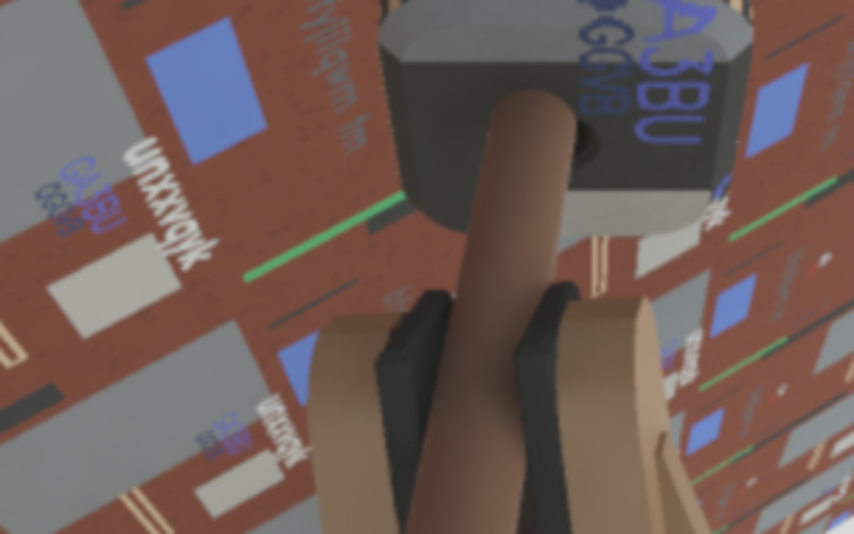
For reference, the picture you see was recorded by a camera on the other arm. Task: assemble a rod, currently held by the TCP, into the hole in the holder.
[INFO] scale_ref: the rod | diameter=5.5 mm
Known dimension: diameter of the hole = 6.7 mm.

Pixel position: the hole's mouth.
[542, 144]
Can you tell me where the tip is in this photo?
[533, 122]
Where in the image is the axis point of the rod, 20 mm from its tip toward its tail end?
[492, 355]
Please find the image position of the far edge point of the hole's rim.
[542, 170]
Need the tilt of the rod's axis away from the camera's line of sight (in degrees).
41
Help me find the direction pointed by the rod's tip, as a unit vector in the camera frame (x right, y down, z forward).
[0.10, -0.68, 0.73]
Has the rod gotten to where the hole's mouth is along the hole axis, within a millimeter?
Yes
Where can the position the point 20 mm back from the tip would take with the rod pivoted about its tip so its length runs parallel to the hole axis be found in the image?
[530, 410]
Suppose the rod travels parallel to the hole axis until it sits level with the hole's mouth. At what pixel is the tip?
[533, 110]
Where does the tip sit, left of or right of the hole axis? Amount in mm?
0.6 mm left
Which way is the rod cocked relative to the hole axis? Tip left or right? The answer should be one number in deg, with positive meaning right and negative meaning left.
6
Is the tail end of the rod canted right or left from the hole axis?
Left
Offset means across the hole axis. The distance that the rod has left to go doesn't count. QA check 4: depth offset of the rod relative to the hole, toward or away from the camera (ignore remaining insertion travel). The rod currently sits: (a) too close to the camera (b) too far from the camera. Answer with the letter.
a
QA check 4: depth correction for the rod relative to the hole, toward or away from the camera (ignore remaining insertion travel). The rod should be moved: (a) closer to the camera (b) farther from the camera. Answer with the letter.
b
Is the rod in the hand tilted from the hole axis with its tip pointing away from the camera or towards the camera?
Away
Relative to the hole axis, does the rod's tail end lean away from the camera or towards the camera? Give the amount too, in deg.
17° towards
